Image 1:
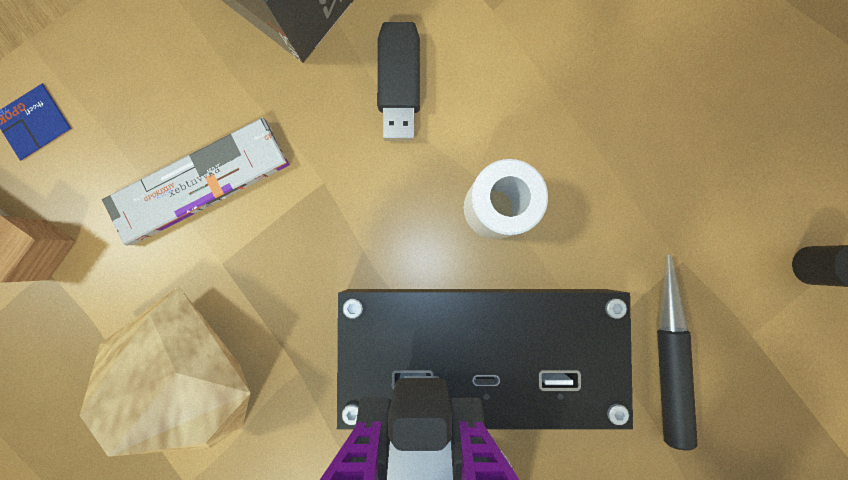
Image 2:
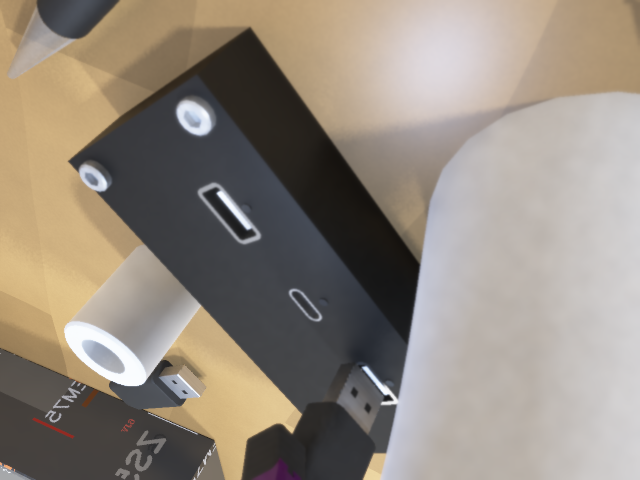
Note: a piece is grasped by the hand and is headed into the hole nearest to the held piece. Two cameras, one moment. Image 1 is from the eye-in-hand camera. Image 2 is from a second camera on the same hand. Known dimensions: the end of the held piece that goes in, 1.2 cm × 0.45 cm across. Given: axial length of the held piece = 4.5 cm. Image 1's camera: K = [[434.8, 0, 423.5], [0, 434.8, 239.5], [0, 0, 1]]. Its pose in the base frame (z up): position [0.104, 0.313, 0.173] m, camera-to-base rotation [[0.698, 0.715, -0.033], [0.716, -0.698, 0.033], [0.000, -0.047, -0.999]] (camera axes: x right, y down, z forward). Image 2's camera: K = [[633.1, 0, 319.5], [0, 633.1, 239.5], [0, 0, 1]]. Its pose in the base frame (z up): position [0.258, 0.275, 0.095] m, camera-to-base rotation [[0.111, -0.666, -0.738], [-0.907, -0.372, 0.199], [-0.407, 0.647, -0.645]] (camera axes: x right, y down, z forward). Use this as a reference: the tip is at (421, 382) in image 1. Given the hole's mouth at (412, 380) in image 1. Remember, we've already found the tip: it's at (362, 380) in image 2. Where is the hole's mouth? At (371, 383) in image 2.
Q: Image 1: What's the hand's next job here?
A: Move the piece 3.0 mm left. Then guide it straight in.
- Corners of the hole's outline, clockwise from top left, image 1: (394, 372), (430, 372), (430, 388), (394, 388)
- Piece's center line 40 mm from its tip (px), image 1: (420, 426)
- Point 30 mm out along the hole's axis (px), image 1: (409, 409)
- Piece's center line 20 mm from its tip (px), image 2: (327, 457)
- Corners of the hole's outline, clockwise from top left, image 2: (347, 366), (364, 364), (395, 401), (377, 402)
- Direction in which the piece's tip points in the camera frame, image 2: [0.41, -0.65, 0.65]
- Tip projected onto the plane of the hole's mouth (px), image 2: (365, 375)
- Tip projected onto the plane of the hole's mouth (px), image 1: (421, 381)
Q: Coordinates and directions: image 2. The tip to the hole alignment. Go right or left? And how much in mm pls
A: Right, 2.1 mm
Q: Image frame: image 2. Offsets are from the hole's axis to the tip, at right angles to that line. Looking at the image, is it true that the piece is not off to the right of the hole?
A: Yes
